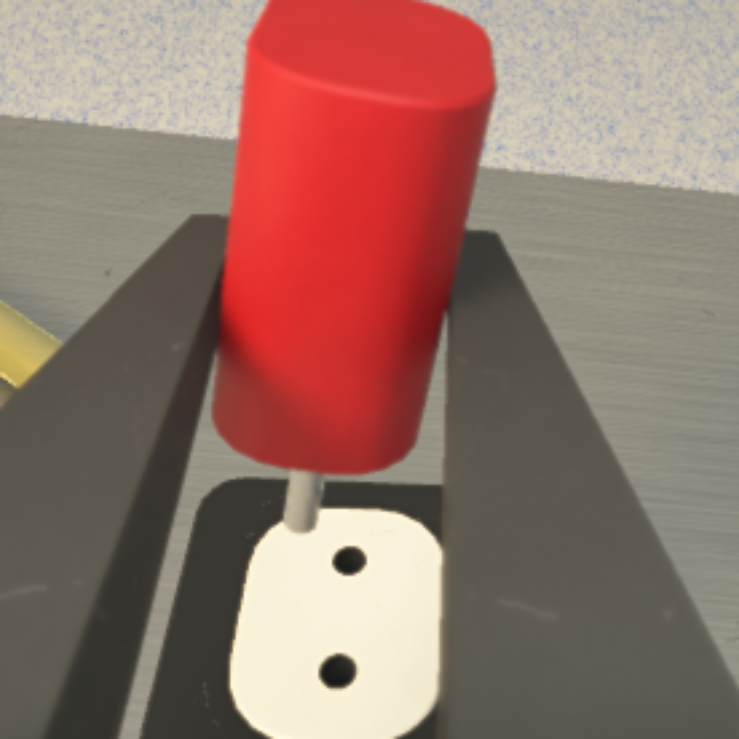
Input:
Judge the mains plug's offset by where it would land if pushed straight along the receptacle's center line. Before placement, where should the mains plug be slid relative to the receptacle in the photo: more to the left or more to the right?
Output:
It should be slid more to the right.
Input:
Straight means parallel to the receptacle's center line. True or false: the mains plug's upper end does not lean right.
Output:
false
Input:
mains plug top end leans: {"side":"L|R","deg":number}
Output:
{"side":"R","deg":8}
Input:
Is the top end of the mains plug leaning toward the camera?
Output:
No
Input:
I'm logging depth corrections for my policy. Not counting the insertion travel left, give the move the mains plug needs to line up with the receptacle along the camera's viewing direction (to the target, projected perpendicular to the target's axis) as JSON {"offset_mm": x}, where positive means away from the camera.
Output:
{"offset_mm": -2.6}
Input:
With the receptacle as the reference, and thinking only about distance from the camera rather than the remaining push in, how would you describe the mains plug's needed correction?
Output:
Closer to the camera
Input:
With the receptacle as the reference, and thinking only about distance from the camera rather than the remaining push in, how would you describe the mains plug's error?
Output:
Further from the camera than the target
